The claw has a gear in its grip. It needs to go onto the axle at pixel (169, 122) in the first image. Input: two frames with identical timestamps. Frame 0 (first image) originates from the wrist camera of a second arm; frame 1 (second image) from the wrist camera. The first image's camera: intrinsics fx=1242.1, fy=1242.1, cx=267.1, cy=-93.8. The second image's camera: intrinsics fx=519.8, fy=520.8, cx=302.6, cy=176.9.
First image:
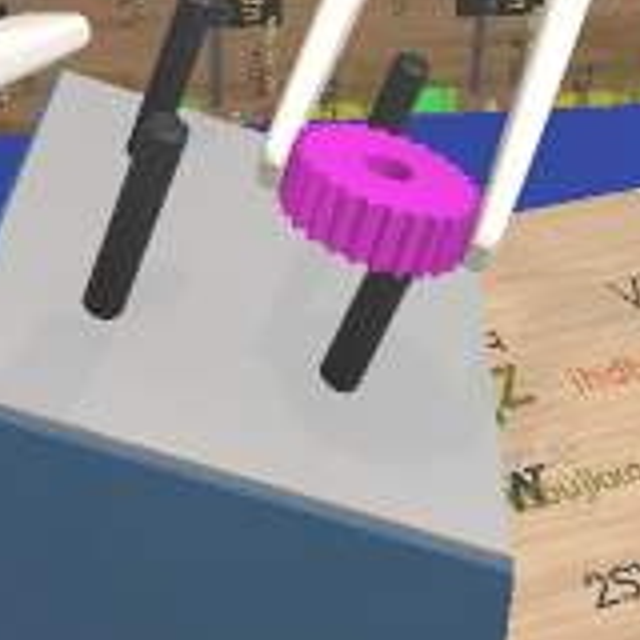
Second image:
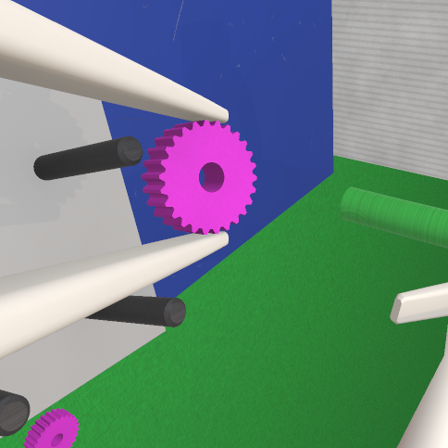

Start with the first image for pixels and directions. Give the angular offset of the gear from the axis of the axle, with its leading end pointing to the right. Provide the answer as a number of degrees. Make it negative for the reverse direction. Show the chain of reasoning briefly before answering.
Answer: Leading end at (369, 222)
10 mm back along its center line: (386, 173)
If it were straight, that would be at (389, 181)
The difference has a component of 4.4 px to the left
At about 5.66 px/mm, that's 4.4 / 5.66 = 0.8 mm
Its tail end leans asin(0.8 / 10) = 5° that way, so its leading end points to the right
Answer: 5
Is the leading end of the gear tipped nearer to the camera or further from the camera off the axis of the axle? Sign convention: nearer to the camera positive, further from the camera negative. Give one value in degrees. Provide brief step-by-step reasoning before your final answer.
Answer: Leading end at (369, 222)
10 mm back along its center line: (386, 173)
If it were straight, that would be at (389, 181)
The difference has a component of 6.7 px further from the camera
At about 3.23 px/mm, that's 6.7 / 3.23 = 2.1 mm
Its tail end leans asin(2.1 / 10) = 12° that way, so its leading end points nearer to the camera
Answer: 12
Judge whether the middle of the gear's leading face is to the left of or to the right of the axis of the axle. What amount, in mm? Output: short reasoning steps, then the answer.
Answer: Leading end at (369, 222), axle at (169, 122)
Gap along the axis ≈ 4.1 mm
Pushed straight on, it lands at (362, 239)
Its miss has a component of 222.8 px to the right
Scale that way ≈ 5.36 px/mm
Offset = 222.8 / 5.36 = 41.6 mm
Answer: right, 41.6 mm
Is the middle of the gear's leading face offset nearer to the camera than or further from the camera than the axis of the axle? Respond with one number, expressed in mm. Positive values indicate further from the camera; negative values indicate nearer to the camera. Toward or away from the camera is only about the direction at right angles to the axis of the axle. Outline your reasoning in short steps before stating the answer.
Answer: The first image: leading end at (369, 222), axle at (169, 122)
The second image: leading end at (192, 177), axle at (178, 312)
Let g be the gap along the axis, d the offset away from the first image's camera, and s the offset to the right in the first image
s ≈ 41.6 mm
In the first image it looks -4.7 mm out along the axis: 0.81 g + 0.58 d - 0.06 s = -4.7
In the second image it looks -1.2 mm out along the axis: 0.67 g - 0.7 d - 0.25 s = -1.2
Solving: g = 4.0 mm, d = -9.3 mm
Answer: -9.3
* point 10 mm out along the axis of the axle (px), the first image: (184, 80)
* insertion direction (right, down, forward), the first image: [-0.32, 0.85, 0.42]
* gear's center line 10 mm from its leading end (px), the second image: (209, 177)
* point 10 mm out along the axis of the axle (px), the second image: (200, 314)
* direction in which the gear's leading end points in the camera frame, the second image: [-0.69, 0.00, 0.73]
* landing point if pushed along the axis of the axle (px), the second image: (183, 178)
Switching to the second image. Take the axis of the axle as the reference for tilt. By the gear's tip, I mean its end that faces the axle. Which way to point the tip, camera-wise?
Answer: Toward the camera.
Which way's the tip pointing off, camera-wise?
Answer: Away from the camera.
